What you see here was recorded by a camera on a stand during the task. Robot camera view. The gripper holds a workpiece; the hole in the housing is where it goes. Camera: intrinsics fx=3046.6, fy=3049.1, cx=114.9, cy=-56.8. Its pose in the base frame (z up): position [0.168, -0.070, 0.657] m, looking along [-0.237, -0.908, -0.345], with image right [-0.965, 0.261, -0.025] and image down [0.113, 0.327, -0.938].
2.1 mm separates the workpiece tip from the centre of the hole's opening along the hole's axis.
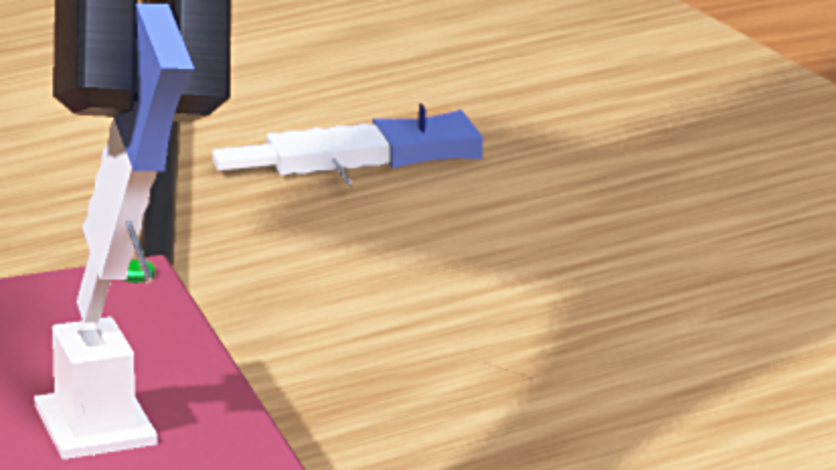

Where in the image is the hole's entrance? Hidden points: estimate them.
(92, 337)

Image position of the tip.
(87, 312)

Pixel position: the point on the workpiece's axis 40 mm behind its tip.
(162, 45)

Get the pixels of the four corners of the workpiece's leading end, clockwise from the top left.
(76, 300), (91, 300), (99, 323), (83, 323)

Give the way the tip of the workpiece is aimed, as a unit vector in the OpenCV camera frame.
[-0.21, 0.80, 0.56]

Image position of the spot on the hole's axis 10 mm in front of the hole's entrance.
(90, 259)

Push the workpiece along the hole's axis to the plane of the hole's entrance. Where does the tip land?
(88, 328)

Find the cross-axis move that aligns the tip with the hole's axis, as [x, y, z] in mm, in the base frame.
[0.1, 2.2, 0.0]

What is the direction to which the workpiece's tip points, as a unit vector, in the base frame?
[0.16, -0.30, -0.94]

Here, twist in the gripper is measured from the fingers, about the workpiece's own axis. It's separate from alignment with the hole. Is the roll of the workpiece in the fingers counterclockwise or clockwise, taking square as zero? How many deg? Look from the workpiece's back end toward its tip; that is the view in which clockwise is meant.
Can't tell exactly from this view: probably between 9° clockwise and 20° counterclockwise. I'd look again from closer, or from another side.

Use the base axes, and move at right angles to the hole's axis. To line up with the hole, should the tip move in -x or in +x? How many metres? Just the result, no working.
0.000 m

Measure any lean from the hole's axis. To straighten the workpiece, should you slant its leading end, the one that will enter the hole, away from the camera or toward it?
toward

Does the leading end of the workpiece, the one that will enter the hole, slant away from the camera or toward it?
away

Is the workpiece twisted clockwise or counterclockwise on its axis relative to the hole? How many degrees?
Hard to tell from this view: somewhere between 7° clockwise and 22° counterclockwise. I'd look again from closer, or from another side.

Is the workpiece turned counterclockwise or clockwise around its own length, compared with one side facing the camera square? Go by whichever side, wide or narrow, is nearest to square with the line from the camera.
counterclockwise

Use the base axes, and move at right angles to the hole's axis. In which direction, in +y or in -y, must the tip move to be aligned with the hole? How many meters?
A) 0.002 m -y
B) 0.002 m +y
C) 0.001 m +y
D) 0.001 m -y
B

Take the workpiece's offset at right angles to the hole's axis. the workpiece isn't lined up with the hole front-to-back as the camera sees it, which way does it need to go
forward, toward the camera

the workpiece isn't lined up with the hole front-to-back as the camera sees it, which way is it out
back, away from the camera

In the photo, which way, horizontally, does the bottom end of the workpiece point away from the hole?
Left

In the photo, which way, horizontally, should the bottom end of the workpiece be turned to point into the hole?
Right
